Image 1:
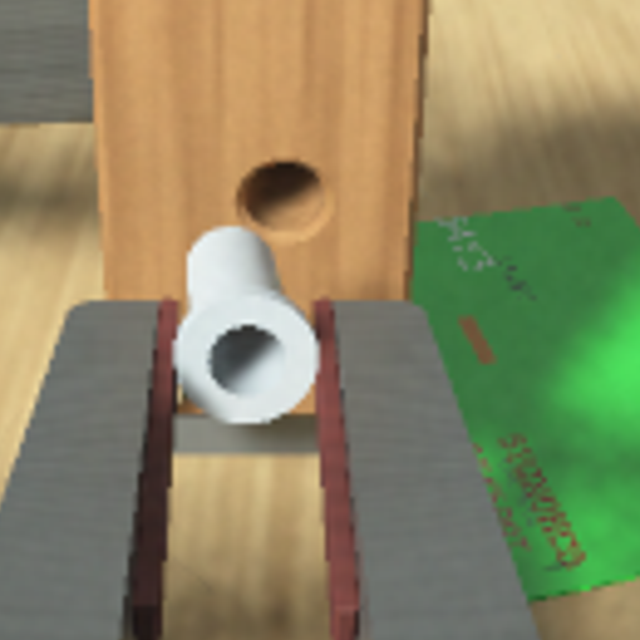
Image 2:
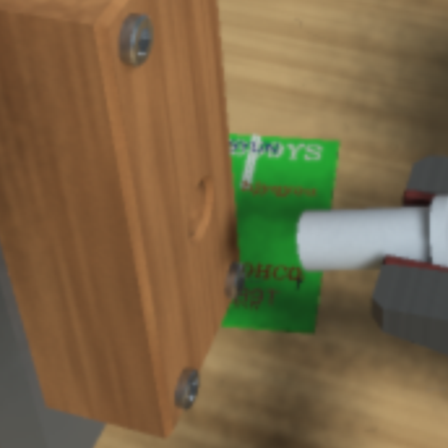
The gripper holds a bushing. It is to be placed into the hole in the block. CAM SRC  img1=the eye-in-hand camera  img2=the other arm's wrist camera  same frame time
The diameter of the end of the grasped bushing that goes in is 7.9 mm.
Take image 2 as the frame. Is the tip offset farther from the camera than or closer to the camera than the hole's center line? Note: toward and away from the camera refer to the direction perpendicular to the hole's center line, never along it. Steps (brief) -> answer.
Image 2: tip at x=307, y=240, hole at x=201, y=209
Image 1: tip at x=231, y=268, hole at x=284, y=202
Let g be the gap along the axis, d the offset away from image 2's camera, and s the offset downward in image 2
s ≈ 1.2 mm
In image 2 it looks 14.8 mm out along the axis: 0.95 g + 0.31 d = 14.8
In image 1 it looks -5.0 mm across the axis (right is positive): 0.63 d - 0.78 s = -5.0
Solving: g = 17.7 mm, d = -6.5 mm
Answer: closer
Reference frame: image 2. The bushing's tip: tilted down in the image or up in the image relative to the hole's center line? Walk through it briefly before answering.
Tip at x=307, y=240
10 mm back along its center line: x=379, y=238
If it were straight, that would be at x=380, y=256
The difference has a component of 16.6 px up in the image
At about 7.73 px/mm, that's 16.6 / 7.73 = 2.1 mm
Its back end leans asin(2.1 / 10) = 12° that way, so its tip points down in the image
Answer: down
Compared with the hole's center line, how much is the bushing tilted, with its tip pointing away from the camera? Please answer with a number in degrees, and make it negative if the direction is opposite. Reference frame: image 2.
8
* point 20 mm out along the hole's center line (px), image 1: x=290, y=320
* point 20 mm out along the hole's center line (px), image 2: x=334, y=237
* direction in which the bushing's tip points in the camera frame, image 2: [-0.94, 0.08, 0.34]
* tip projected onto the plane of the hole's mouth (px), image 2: x=185, y=215
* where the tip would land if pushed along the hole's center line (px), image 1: x=232, y=168
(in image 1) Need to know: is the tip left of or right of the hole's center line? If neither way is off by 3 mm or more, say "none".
left
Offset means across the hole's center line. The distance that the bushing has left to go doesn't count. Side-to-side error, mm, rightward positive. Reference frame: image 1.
-5.2 mm
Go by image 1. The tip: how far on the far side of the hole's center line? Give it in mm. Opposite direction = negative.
-4.1
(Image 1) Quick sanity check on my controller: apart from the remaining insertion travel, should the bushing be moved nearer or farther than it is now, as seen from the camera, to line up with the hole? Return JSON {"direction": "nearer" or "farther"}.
{"direction": "farther"}
